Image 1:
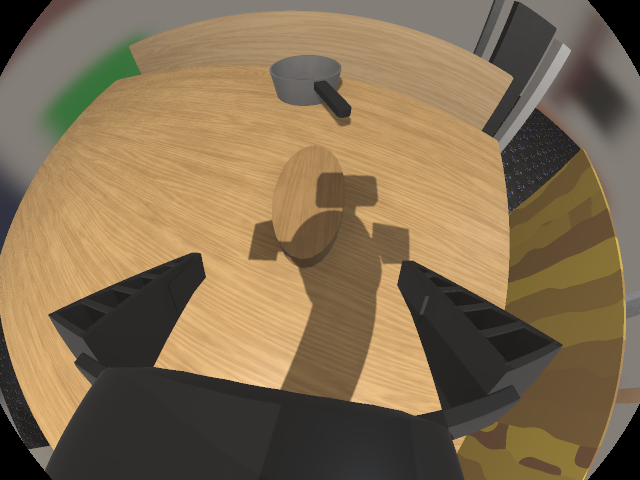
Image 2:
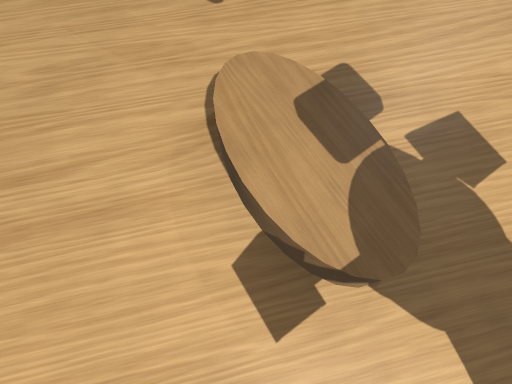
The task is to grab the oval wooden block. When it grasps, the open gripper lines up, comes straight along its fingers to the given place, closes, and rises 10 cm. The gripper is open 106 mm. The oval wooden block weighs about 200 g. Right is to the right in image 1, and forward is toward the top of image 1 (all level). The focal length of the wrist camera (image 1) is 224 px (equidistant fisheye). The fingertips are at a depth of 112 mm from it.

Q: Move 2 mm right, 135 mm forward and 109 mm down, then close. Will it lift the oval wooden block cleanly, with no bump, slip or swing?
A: Yes

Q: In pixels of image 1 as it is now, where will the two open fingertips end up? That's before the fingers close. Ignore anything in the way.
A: (268, 184) and (354, 186)

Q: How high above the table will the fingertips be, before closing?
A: 22 mm

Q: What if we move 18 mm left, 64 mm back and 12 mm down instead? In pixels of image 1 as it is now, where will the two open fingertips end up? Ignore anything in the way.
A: (180, 371) and (363, 392)

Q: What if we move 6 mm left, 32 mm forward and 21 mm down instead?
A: (217, 229) and (373, 233)
